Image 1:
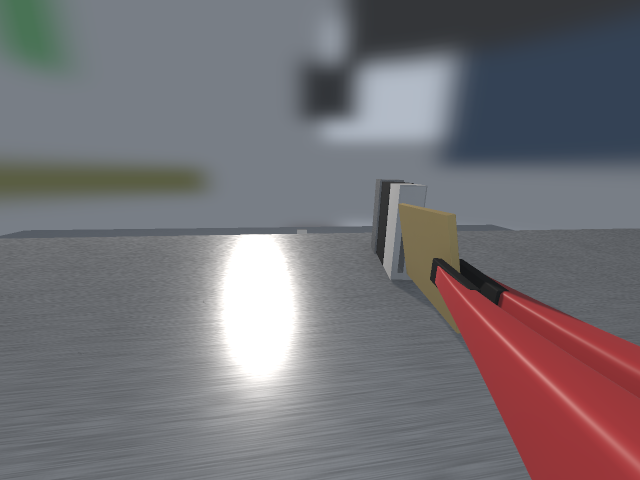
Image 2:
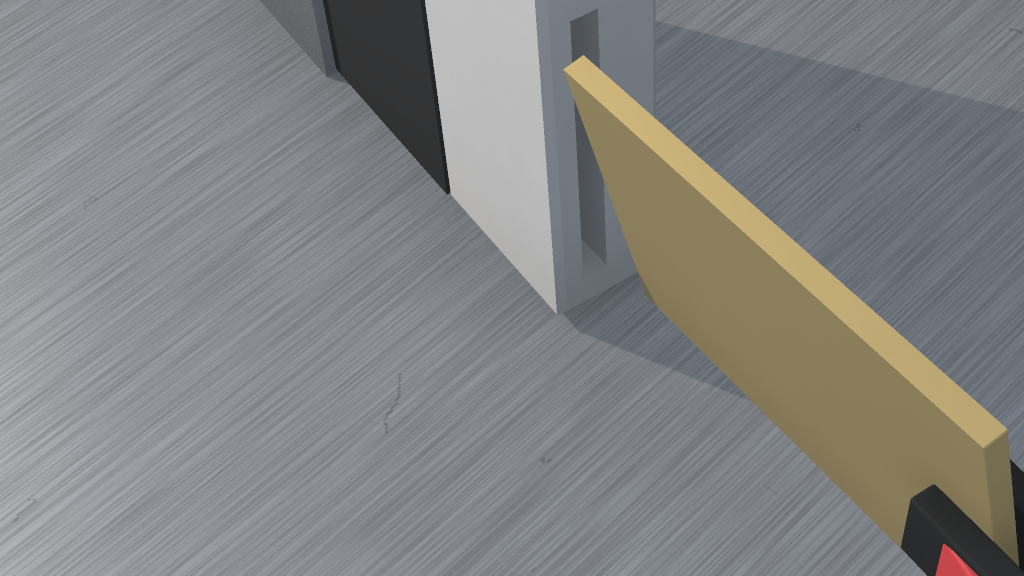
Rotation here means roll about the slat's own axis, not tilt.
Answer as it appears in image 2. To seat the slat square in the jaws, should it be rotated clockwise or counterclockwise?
clockwise
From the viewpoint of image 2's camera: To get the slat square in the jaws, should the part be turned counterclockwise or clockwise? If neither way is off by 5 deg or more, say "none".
clockwise
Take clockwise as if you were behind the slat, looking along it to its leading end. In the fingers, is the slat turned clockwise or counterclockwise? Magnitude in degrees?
12 deg counterclockwise
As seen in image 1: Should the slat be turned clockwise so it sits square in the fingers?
yes
